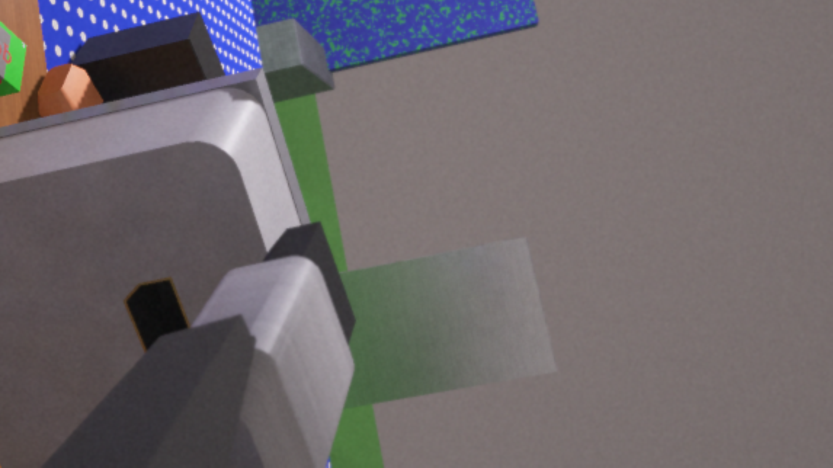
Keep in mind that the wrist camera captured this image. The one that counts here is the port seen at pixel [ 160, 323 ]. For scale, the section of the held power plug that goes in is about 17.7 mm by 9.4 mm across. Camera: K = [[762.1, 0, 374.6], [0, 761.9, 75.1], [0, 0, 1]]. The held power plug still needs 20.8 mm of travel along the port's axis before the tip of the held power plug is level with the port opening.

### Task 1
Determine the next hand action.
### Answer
Swing the held power plug's tail end 8.1° to the right, pivoting on its leading end. Roll it 4.2° clockwise, as seen from its tail end. Shift the held power plug 22 mm to the left and 35 mm further from the camera. Then push it straight in.
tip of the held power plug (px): [311, 276]
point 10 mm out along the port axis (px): [144, 358]
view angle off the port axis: 40.5°
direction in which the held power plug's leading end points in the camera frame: [0.16, -0.28, 0.95]
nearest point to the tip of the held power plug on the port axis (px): [124, 401]
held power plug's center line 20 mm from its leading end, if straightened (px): [294, 364]
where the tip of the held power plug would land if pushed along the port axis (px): [323, 210]
